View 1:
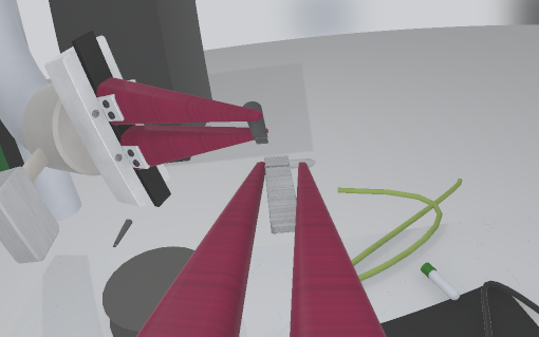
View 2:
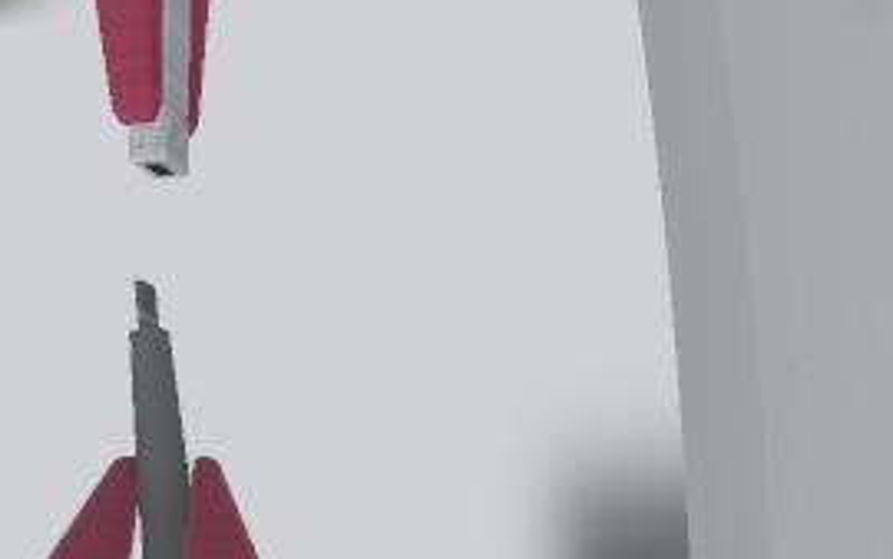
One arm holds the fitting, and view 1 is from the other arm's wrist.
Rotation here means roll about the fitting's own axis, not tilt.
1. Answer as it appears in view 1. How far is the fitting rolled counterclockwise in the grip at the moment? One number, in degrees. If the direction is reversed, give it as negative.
-17
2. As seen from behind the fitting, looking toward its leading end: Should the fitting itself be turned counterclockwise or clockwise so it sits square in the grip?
clockwise
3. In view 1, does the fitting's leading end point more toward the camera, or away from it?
toward
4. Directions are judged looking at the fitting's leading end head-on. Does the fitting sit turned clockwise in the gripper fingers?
yes
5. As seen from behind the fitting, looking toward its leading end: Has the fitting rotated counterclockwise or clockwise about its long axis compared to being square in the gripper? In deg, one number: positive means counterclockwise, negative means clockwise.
17
